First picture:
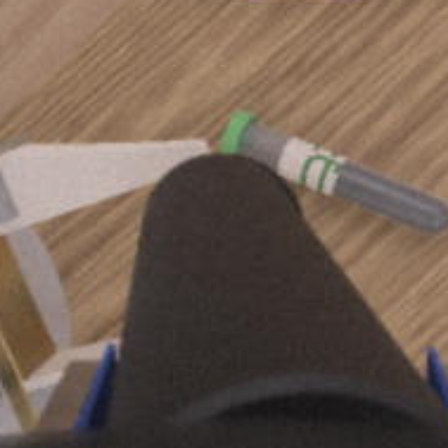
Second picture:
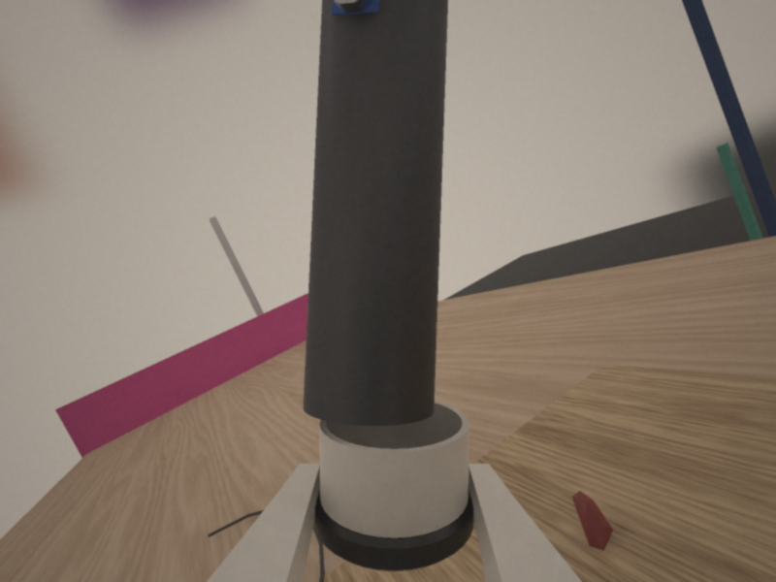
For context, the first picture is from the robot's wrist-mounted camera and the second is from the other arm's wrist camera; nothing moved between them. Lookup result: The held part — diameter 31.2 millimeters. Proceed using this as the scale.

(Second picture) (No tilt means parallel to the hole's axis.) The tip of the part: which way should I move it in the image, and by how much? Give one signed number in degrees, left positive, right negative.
-2°

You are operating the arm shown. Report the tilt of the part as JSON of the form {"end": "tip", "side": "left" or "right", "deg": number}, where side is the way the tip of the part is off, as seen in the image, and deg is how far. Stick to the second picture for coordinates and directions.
{"end": "tip", "side": "left", "deg": 2}

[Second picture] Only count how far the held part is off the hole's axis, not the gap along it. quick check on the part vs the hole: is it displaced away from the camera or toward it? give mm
away from the camera, 2.1 mm

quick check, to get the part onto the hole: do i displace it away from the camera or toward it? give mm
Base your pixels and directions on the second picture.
toward the camera, 2.1 mm

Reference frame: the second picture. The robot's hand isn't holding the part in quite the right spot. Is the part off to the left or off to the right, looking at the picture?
It's off to the left.

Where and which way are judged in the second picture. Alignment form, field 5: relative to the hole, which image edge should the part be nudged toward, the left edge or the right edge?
Right edge

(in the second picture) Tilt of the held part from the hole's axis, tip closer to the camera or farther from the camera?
closer

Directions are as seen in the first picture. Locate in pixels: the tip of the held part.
(217, 228)

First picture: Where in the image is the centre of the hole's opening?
(220, 255)

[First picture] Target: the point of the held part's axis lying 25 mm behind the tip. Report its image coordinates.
(224, 256)

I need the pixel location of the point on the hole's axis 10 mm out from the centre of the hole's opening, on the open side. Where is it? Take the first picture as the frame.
(216, 267)

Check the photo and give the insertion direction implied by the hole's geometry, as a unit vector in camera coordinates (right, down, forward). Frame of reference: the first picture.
[0.01, -0.23, 0.97]

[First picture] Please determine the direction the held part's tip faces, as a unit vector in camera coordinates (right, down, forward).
[-0.10, -0.23, 0.97]

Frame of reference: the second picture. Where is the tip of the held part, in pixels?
(369, 407)

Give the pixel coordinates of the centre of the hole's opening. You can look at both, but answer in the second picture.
(394, 419)

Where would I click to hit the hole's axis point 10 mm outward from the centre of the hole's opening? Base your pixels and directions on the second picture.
(394, 377)

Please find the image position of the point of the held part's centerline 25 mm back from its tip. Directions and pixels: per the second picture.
(373, 303)

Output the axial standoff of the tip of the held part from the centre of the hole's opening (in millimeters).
2.2

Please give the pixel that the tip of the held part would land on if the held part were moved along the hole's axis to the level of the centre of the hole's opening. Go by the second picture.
(369, 416)

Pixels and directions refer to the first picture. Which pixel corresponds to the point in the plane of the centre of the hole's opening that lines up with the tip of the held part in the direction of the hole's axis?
(218, 226)

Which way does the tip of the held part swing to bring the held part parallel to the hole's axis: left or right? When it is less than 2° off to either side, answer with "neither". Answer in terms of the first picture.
right
